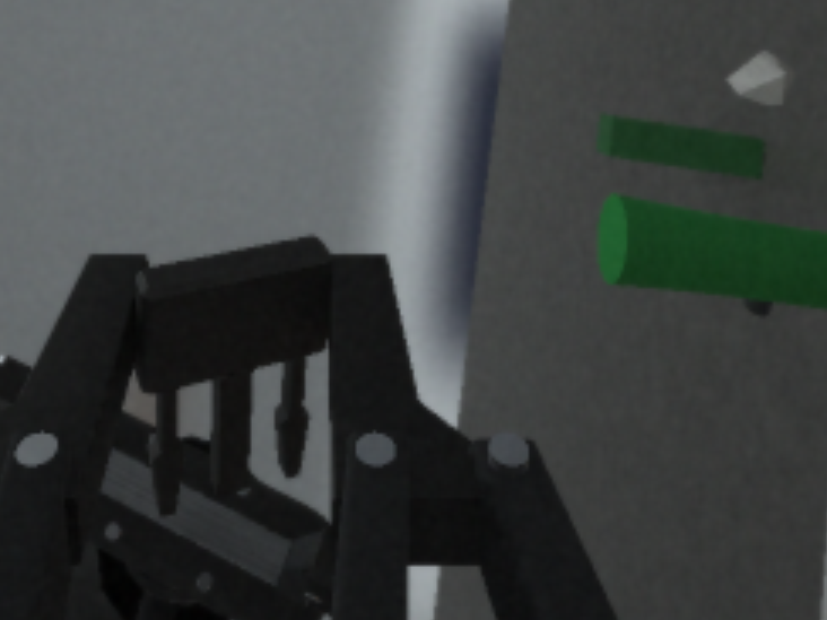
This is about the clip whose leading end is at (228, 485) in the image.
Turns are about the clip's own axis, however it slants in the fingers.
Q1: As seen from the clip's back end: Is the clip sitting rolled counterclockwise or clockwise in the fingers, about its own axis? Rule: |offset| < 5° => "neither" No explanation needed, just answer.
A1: counterclockwise
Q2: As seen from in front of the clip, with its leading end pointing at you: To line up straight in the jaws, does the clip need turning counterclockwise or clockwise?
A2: counterclockwise
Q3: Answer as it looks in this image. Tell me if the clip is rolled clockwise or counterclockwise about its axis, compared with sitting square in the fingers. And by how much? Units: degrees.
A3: 23° counterclockwise
